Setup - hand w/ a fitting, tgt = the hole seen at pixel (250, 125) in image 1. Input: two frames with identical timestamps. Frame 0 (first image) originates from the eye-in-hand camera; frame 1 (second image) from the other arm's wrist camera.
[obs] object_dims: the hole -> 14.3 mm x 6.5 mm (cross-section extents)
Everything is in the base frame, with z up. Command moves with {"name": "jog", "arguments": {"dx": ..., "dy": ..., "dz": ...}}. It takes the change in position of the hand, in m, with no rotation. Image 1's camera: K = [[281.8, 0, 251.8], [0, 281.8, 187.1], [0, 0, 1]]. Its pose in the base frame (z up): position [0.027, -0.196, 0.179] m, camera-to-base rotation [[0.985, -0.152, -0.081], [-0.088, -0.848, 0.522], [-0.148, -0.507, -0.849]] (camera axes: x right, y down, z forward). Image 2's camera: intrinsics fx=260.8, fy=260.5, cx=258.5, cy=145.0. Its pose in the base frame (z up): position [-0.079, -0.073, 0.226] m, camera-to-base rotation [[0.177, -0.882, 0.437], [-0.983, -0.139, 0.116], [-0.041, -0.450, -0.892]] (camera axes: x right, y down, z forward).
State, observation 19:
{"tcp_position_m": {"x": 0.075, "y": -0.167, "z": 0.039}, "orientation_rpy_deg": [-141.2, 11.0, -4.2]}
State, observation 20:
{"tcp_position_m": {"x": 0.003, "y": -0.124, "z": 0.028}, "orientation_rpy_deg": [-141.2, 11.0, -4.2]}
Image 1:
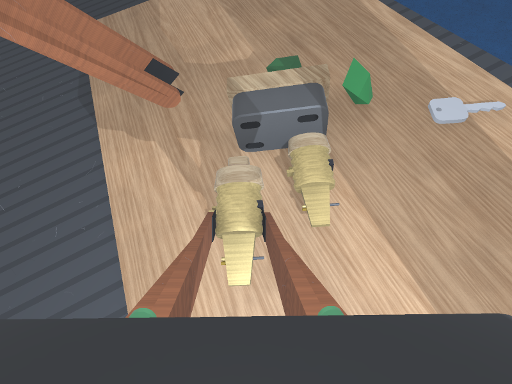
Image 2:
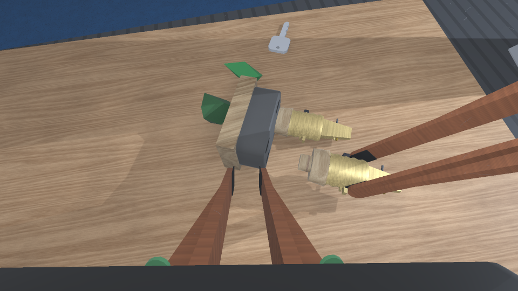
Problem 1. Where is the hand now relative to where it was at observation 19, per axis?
{"x": -0.072, "y": 0.043, "z": -0.011}
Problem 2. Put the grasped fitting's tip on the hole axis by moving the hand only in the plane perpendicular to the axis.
{"name": "jog", "arguments": {"dx": 0.008, "dy": -0.001, "dz": 0.000}}
